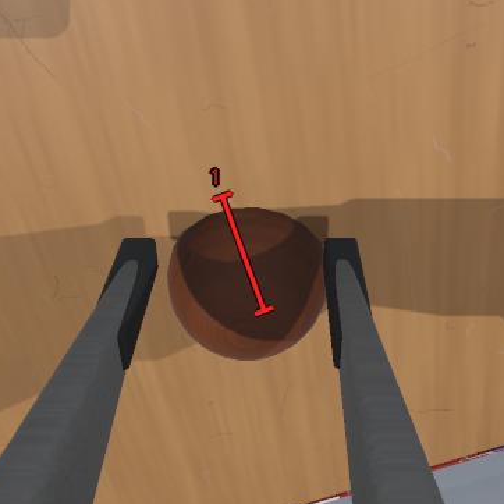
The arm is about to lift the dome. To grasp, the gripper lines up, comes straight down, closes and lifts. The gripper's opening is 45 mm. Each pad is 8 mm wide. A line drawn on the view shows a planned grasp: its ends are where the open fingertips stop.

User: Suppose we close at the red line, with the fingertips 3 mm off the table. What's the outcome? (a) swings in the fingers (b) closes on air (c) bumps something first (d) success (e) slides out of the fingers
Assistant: c
